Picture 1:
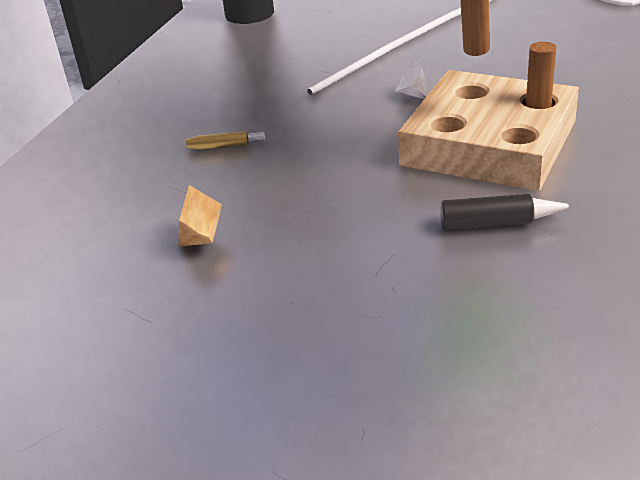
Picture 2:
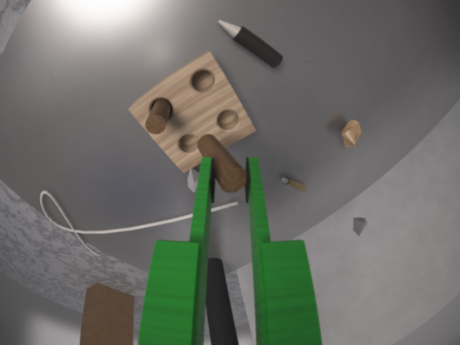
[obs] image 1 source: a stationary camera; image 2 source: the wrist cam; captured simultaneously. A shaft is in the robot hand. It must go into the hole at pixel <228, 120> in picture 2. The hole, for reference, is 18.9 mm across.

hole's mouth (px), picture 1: [447, 122]
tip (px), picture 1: [476, 47]
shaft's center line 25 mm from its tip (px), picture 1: [474, 8]
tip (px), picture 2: [207, 144]
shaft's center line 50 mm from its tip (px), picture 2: [233, 180]
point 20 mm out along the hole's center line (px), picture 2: [232, 130]
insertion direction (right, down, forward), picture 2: [-0.18, -0.59, 0.79]
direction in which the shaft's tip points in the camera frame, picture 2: [-0.35, -0.47, 0.81]
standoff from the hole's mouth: 38.2 mm
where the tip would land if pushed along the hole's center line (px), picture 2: [203, 123]
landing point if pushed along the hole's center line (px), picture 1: [475, 109]
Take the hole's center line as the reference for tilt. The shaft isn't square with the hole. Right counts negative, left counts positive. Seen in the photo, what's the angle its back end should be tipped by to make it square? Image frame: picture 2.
11°
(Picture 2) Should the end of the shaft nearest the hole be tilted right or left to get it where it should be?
right
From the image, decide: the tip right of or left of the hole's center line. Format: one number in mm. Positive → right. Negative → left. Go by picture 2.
-20.8
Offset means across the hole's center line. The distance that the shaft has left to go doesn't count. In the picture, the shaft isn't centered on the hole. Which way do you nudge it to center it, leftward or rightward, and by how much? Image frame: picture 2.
Rightward, 20.8 mm
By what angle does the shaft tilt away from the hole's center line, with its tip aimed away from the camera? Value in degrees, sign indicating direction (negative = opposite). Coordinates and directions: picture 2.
3
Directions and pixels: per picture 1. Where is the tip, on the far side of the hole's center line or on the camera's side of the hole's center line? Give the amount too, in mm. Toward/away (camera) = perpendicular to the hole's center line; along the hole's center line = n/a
far side, 14.7 mm
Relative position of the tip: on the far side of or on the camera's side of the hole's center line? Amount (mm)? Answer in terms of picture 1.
far side, 14.7 mm
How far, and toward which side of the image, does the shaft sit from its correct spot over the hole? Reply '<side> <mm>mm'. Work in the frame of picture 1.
right 15.5mm
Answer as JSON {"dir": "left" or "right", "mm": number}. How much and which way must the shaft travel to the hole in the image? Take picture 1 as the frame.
{"dir": "left", "mm": 15.5}
